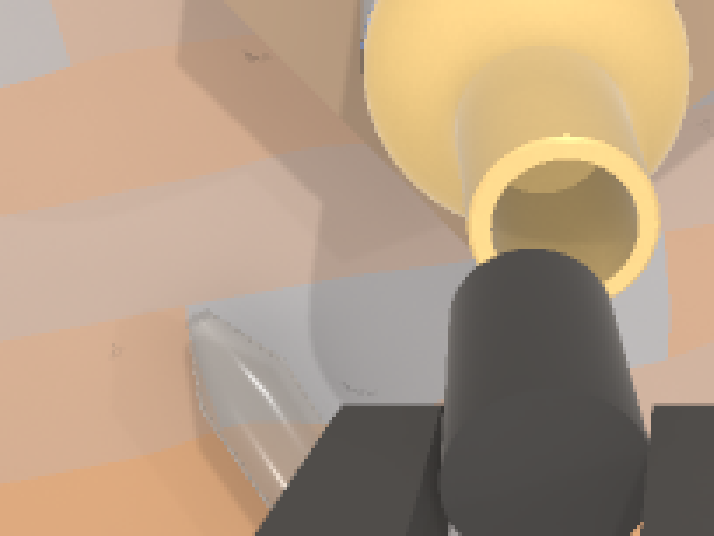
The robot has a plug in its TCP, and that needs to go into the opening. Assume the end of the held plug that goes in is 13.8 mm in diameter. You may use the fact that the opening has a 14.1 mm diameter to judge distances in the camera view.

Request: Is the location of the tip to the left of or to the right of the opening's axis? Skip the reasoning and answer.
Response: Left

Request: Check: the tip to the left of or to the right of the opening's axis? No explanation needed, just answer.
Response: Left

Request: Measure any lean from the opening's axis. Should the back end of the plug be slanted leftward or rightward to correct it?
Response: It should be slanted rightward.

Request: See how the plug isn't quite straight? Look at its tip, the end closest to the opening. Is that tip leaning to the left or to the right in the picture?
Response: Right

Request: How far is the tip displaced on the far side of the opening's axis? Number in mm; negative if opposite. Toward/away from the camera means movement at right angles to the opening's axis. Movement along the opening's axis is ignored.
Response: -5.5

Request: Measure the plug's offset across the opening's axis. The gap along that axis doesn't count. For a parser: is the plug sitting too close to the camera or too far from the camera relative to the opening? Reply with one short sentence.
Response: It is too close to the camera.

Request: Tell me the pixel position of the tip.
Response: [532, 323]

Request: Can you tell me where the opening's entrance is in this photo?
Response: [565, 228]

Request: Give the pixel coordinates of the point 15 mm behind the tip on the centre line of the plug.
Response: [542, 420]

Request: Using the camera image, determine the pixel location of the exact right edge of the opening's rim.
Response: [638, 214]

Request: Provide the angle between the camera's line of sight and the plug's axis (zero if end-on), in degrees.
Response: 28°

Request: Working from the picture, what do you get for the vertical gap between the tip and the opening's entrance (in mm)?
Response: 26.4 mm

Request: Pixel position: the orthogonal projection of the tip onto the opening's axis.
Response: [599, 370]

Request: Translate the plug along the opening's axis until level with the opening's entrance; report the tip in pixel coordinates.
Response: [507, 183]
